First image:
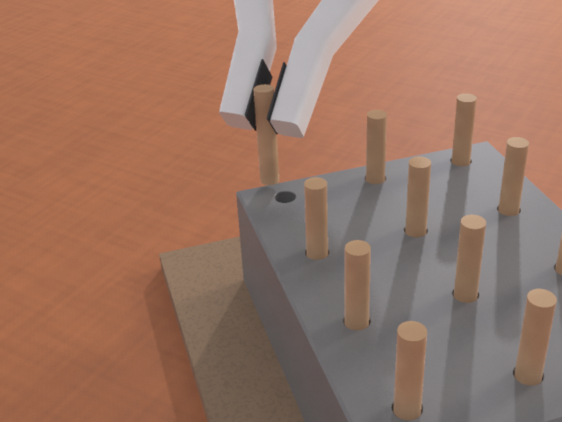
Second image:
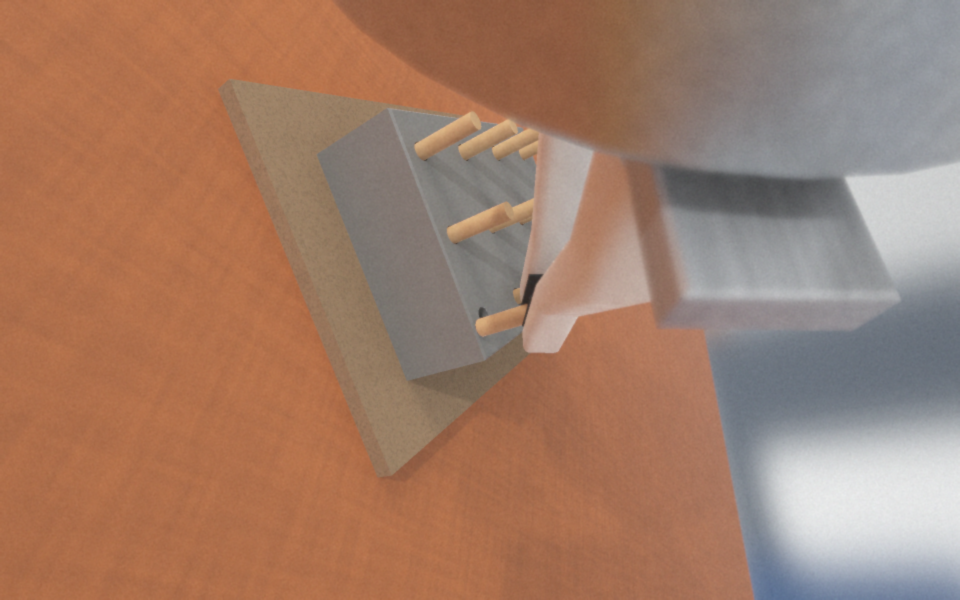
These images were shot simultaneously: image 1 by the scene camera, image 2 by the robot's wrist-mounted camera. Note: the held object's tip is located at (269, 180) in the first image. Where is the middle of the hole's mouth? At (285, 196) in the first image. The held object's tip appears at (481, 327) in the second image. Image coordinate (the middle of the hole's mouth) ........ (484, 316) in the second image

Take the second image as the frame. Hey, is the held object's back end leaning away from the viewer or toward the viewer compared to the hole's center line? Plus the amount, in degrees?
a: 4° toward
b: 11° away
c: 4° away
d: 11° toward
a
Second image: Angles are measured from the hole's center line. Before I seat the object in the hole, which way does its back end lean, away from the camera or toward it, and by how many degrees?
Toward the camera, by 4 degrees.
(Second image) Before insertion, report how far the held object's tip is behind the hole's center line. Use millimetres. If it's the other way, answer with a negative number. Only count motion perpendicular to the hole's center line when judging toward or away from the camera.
-6.7
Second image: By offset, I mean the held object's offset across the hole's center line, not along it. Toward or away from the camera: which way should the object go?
Away from the camera
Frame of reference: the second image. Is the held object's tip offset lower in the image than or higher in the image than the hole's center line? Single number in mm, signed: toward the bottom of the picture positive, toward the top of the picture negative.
3.2
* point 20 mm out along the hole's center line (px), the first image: (282, 134)
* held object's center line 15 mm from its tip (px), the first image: (266, 133)
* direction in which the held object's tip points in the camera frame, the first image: [0.05, 0.86, 0.50]
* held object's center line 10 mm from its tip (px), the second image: (508, 319)
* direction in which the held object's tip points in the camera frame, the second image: [-0.78, 0.26, 0.57]
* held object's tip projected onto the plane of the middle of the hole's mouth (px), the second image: (476, 329)
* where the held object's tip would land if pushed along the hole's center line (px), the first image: (270, 185)
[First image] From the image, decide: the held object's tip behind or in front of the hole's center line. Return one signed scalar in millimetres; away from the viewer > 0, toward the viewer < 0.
6.2
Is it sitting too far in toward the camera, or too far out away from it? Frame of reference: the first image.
Too far out away from it
